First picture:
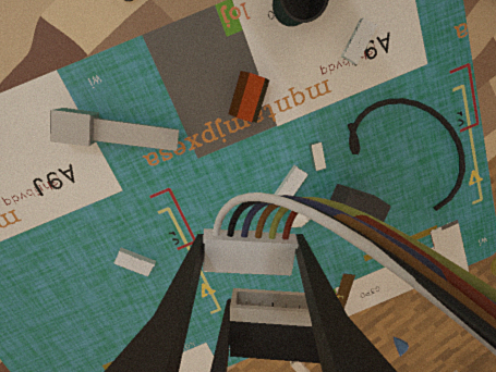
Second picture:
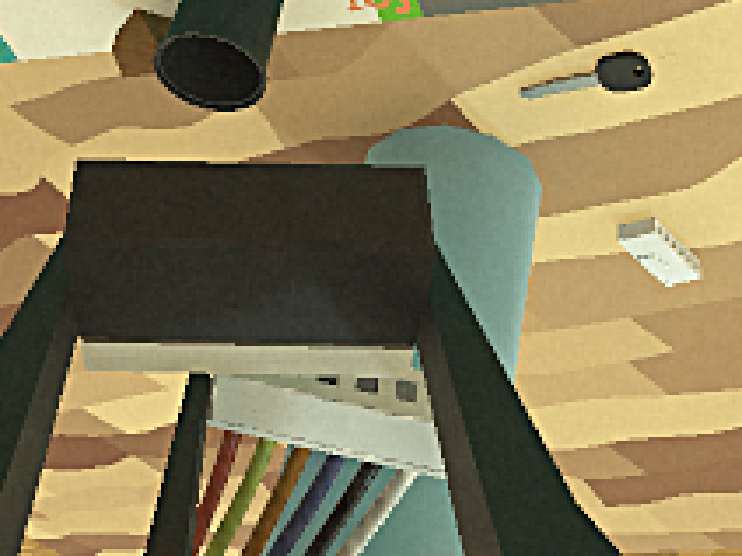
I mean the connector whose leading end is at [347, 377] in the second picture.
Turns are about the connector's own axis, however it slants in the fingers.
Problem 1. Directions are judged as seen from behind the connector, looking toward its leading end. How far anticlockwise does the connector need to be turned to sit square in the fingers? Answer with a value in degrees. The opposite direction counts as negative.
-6

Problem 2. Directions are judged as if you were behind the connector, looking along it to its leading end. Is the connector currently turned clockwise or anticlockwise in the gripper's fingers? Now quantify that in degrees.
6° anticlockwise

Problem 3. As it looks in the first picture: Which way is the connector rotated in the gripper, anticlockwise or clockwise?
Anticlockwise
